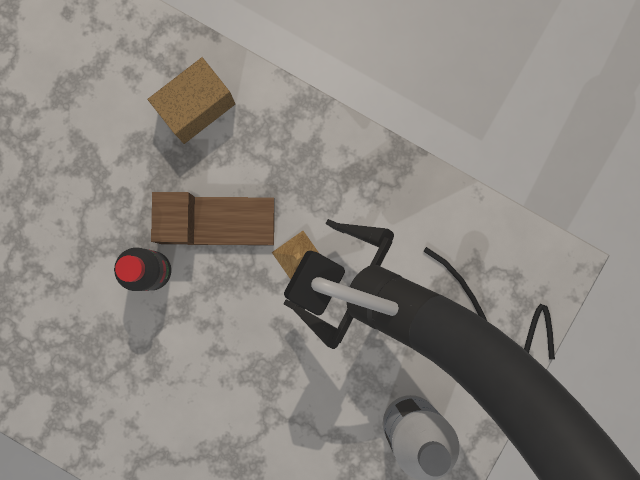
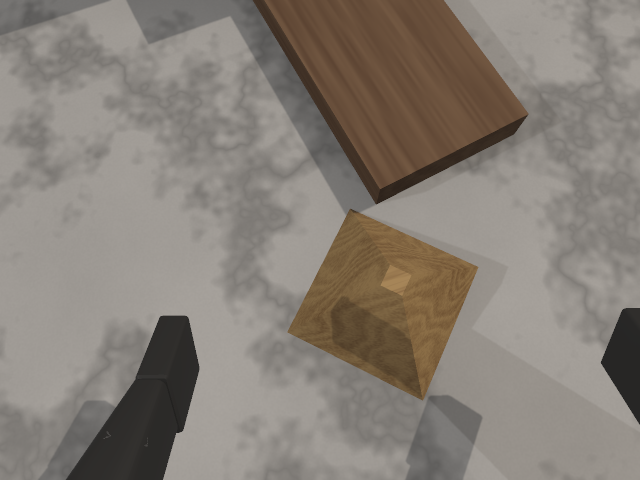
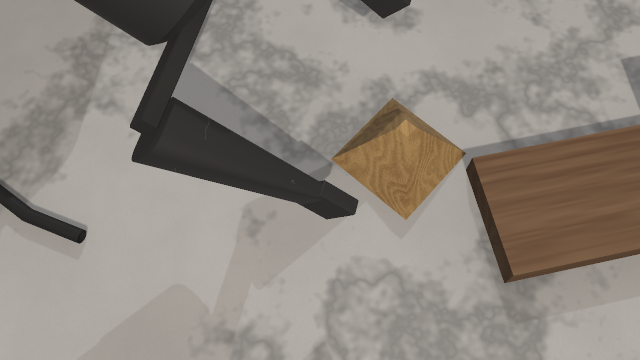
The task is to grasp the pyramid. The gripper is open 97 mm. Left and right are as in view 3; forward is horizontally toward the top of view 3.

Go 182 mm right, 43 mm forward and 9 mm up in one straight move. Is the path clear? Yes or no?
No
